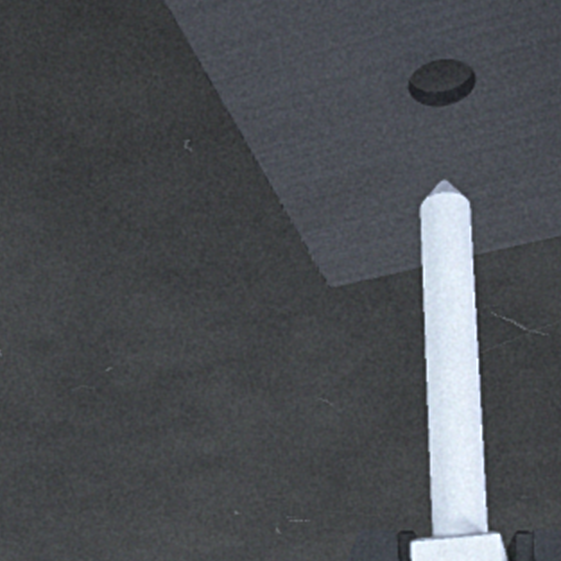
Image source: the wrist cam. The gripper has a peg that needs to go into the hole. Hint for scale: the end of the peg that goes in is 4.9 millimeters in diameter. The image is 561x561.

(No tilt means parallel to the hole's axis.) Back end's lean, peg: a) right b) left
b
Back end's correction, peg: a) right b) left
a
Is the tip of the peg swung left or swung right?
It's swung right.
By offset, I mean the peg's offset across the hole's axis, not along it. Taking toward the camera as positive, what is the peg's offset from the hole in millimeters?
-8 mm
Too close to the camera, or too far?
Too far.
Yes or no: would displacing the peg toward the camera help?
Yes
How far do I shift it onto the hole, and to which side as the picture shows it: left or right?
1 mm to the right
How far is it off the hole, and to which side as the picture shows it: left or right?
1 mm to the left
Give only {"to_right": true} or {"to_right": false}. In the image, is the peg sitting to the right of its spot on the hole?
{"to_right": false}
